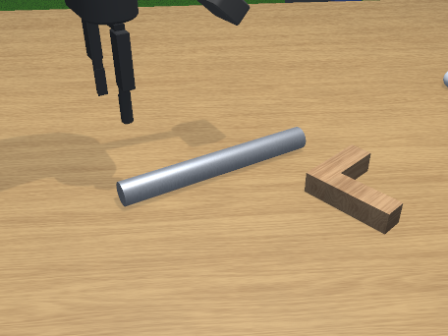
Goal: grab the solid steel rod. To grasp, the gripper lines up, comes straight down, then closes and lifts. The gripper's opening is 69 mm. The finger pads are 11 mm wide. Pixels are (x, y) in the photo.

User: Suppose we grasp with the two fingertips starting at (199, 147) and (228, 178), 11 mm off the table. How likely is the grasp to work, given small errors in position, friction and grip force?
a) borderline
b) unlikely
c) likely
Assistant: c
